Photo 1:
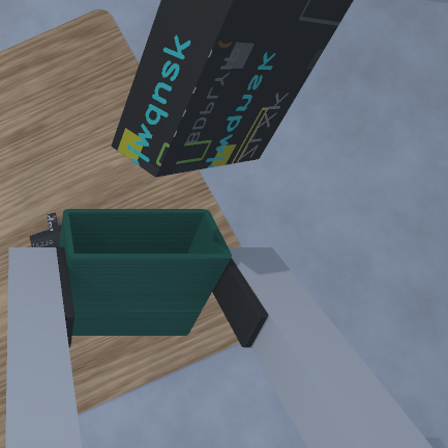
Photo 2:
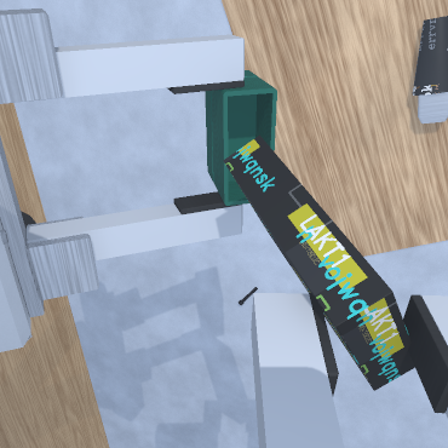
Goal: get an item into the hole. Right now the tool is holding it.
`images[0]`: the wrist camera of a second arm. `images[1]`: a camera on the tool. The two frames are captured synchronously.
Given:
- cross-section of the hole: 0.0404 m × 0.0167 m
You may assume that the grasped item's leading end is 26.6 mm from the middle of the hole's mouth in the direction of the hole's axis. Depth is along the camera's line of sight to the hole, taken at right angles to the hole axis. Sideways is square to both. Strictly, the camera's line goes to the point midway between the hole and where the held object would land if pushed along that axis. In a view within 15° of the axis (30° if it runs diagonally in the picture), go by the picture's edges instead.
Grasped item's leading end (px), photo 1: (188, 153)
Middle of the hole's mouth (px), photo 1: (142, 232)
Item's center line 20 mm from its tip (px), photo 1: (231, 62)
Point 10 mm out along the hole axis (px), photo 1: (151, 204)
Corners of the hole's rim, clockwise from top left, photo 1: (68, 212), (205, 212), (225, 253), (74, 253)
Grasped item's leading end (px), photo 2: (264, 187)
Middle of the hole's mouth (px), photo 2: (249, 150)
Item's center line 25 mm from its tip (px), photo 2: (295, 230)
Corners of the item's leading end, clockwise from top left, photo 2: (222, 160), (259, 134), (299, 211), (267, 232)
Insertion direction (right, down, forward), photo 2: [-0.19, -0.55, 0.81]
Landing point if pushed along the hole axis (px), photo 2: (244, 161)
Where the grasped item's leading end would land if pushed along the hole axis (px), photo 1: (159, 236)
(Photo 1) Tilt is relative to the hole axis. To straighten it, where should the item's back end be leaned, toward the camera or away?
It should be leaned toward the camera.
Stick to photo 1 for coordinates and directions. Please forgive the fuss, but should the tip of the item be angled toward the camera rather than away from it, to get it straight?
No
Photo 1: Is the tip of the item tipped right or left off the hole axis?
Left
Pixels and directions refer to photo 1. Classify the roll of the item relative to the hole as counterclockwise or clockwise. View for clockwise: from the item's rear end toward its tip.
Counterclockwise
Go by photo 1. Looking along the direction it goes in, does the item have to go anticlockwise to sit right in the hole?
No
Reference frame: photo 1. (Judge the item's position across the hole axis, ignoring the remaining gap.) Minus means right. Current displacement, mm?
-4.6 mm
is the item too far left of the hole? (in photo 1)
no
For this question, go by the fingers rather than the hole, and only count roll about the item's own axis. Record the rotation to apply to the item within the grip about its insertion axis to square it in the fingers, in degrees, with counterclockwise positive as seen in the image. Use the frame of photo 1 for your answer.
-29°
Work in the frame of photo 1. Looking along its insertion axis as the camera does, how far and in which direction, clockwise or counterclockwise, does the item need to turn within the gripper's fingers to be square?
It needs to turn 29° clockwise in the fingers.
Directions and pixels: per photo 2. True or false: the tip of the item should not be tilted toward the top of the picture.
True
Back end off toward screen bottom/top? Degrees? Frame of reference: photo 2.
Toward screen bottom, 10°
